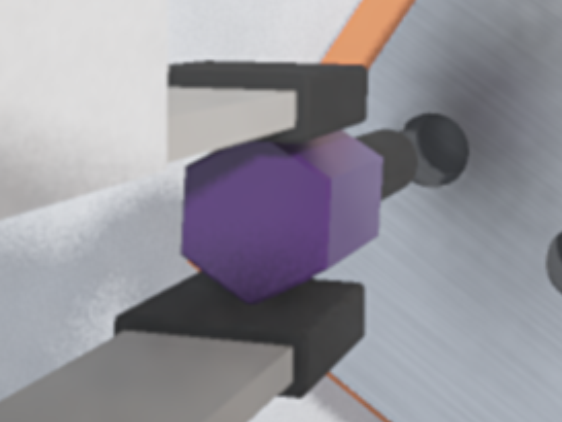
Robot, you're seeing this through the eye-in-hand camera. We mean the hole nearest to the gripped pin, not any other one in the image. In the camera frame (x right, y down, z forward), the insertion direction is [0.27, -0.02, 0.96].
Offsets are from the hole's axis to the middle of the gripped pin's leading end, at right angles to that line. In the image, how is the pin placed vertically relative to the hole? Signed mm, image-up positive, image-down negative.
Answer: -0.7 mm
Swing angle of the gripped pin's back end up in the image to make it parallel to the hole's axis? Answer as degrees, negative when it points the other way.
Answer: -1
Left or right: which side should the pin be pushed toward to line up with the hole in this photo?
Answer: right
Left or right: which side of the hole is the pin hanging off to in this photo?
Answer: left
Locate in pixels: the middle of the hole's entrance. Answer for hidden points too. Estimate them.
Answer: (431, 150)
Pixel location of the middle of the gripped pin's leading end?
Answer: (387, 160)
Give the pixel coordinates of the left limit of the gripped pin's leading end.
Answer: (359, 159)
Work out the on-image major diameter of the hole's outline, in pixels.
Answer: 76
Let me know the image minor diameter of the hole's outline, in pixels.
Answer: 73
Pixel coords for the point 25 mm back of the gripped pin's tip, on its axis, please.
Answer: (344, 178)
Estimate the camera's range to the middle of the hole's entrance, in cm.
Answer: 19.4 cm
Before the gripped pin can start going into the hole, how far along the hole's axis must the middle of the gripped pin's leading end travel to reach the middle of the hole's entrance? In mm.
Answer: Unclear when looking along the axis: probably 2 to 22 mm. A side view would settle it.
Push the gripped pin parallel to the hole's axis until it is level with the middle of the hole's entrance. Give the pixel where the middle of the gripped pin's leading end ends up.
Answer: (400, 153)
